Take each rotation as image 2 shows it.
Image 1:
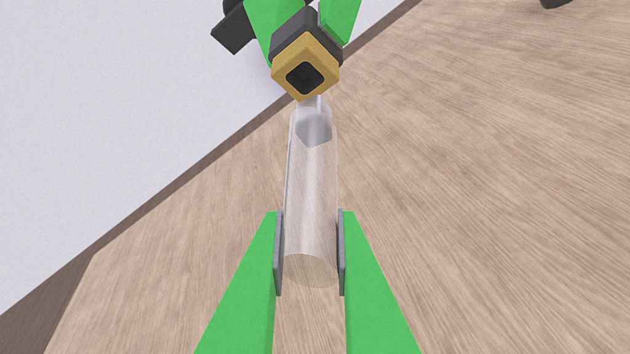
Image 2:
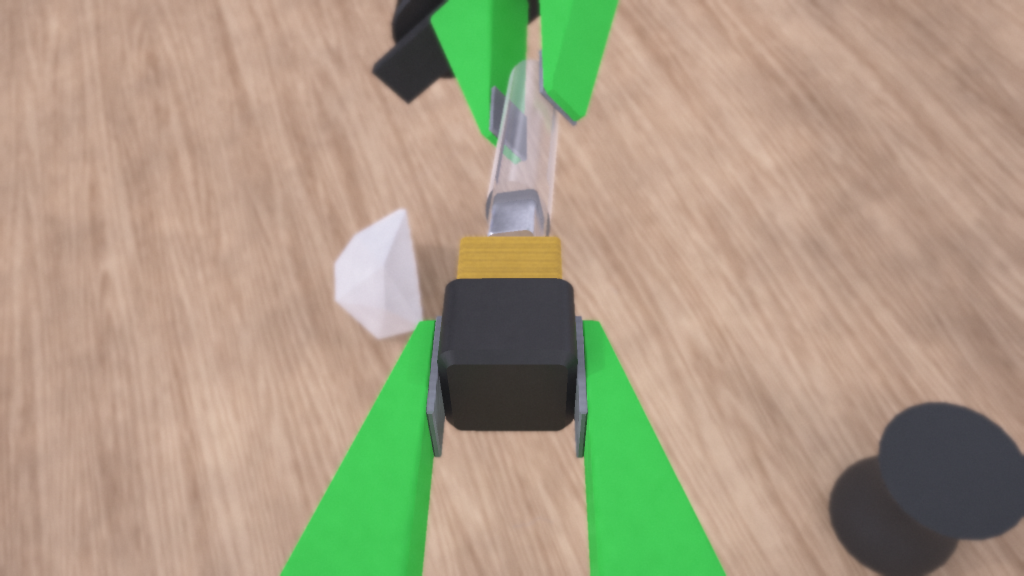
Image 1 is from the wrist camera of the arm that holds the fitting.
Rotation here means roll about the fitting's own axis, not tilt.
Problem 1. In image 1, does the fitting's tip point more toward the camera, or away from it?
away

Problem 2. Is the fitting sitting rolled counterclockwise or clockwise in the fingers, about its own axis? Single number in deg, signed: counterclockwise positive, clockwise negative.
-29
